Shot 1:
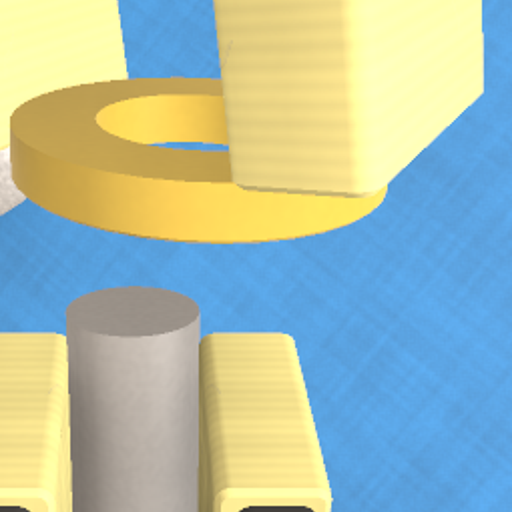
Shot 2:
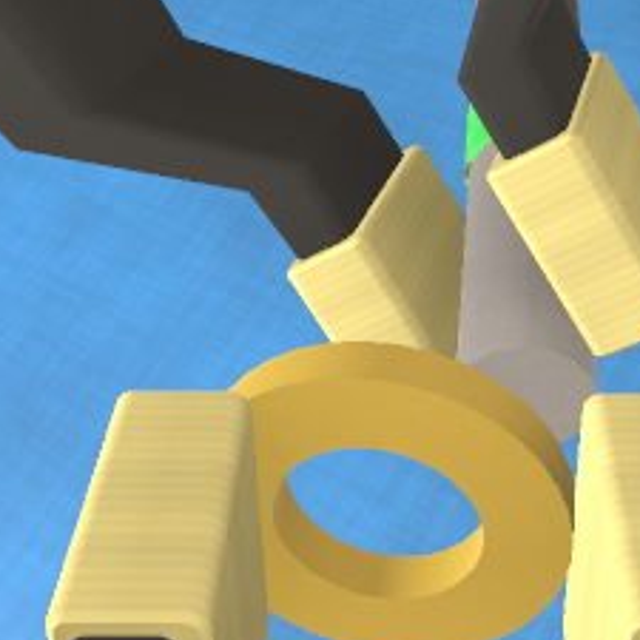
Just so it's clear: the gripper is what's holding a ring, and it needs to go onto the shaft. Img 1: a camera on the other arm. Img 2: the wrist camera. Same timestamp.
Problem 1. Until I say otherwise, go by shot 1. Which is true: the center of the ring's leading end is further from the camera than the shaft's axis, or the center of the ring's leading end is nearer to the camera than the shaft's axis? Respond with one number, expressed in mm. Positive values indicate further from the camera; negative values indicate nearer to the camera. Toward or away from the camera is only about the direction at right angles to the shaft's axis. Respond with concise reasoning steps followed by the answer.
Shot 1: leading end at [196, 171], shaft at [132, 309]
Shot 2: leading end at [387, 485], shaft at [525, 399]
Let g be the gap along the axis, d the offset away from shot 1's camera, and s the offset to the right in shot 1
s ≈ 5.5 mm
In shot 1 it looks 10.7 mm out along the axis: 0.93 g + 0.37 d - 0.01 s = 10.7
In shot 2 it looks -10.5 mm across the axis (right is positive): 0.49 d - 0.87 s = -10.5
Solving: g = 16.2 mm, d = -11.7 mm
Answer: -11.7
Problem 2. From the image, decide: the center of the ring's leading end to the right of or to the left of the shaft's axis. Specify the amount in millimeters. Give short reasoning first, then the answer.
Leading end at [196, 171], shaft at [132, 309]
Gap along the axis ≈ 16.3 mm
Pushed straight on, it lands at [195, 362]
Its miss has a component of 61.9 px to the right
Scale that way ≈ 11.22 px/mm
Offset = 61.9 / 11.22 = 5.5 mm
Answer: 5.5 mm right
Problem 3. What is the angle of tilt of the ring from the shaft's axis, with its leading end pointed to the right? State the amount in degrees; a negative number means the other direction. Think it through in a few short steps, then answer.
Leading end at [196, 171]
10 mm back along its center line: [202, 43]
If it were straight, that would be at [197, 42]
The difference has a component of 5.1 px to the right
At about 13.46 px/mm, that's 5.1 / 13.46 = 0.4 mm
Its back end leans asin(0.4 / 10) = 2° that way, so its leading end points to the left
Answer: -2
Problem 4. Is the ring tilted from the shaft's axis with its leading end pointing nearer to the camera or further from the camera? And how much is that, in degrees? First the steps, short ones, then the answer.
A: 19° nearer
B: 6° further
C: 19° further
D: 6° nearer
If it were straight, the ring would be seen about 77° from end-on
It's seen about 71° from end-on
Its back end leans 77 - 71 = 6° nearer to the camera, so its leading end points further from the camera
Answer: B
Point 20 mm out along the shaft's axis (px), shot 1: [129, 102]
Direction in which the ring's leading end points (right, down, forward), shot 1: [-0.02, 0.93, 0.36]
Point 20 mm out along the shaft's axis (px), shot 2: [525, 589]
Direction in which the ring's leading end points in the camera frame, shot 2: [0.16, -0.54, 0.82]
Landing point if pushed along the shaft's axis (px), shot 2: [404, 338]
